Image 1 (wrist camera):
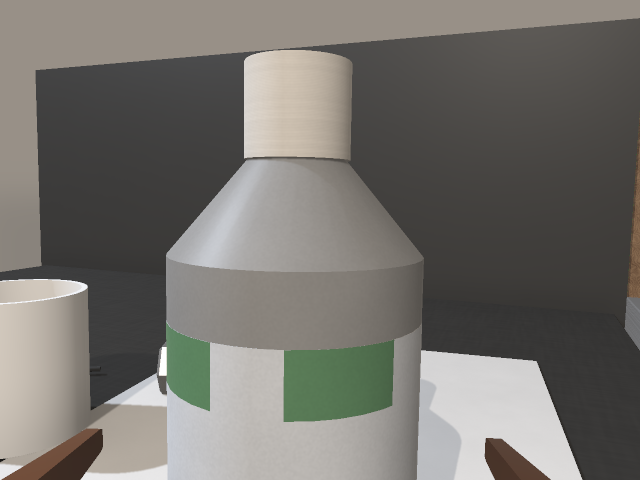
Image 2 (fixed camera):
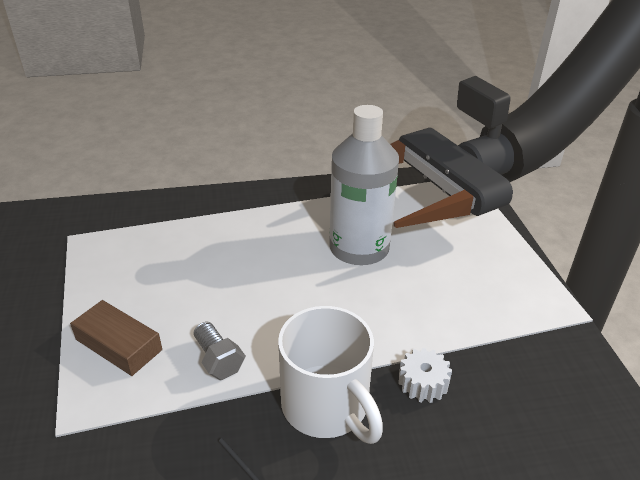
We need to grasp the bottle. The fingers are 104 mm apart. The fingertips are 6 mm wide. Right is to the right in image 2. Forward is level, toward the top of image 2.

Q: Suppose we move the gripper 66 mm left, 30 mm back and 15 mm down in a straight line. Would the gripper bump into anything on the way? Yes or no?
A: Yes
